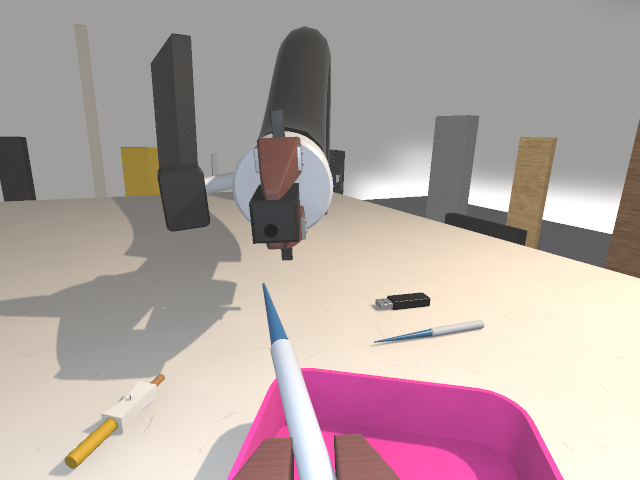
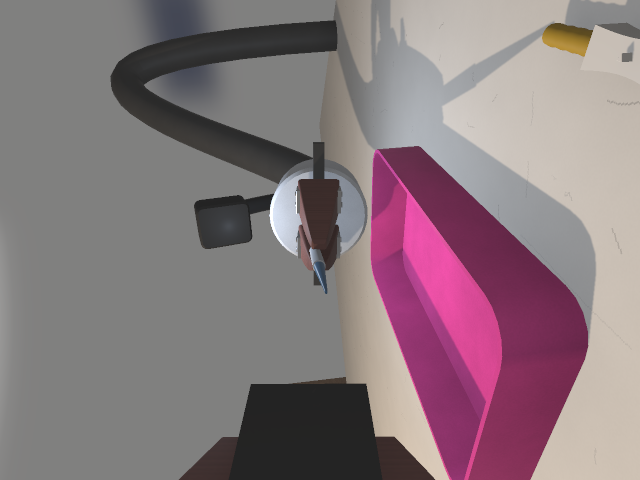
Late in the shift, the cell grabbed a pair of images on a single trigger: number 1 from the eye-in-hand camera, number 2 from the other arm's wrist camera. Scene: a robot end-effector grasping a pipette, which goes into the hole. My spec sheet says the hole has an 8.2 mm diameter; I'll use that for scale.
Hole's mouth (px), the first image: (270, 230)
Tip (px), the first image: (263, 284)
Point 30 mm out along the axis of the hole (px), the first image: (265, 250)
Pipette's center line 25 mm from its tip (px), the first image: (271, 311)
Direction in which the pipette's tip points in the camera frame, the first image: [-0.24, -0.28, 0.93]
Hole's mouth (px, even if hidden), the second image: (327, 416)
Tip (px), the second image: (326, 292)
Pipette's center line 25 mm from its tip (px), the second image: (322, 277)
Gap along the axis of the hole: 63.8 mm
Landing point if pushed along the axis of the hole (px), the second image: (331, 425)
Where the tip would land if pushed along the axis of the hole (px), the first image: (275, 232)
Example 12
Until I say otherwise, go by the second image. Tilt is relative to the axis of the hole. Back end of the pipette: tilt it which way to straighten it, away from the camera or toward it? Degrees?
Toward the camera, 12°
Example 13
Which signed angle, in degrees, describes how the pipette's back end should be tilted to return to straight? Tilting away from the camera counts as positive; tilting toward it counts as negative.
-12°
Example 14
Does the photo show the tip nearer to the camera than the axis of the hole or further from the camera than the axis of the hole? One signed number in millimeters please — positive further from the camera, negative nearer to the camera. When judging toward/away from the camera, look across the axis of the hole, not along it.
2.7
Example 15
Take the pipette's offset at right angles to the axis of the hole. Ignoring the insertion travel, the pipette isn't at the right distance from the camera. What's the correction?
Bring it closer to the camera.
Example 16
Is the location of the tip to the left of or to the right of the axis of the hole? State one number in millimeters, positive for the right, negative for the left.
1.0
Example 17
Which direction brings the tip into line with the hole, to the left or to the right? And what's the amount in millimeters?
1.0 mm left
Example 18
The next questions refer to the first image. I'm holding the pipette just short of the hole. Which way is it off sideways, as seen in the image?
Right.
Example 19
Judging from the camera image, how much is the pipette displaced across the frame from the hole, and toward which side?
2.9 mm toward the right
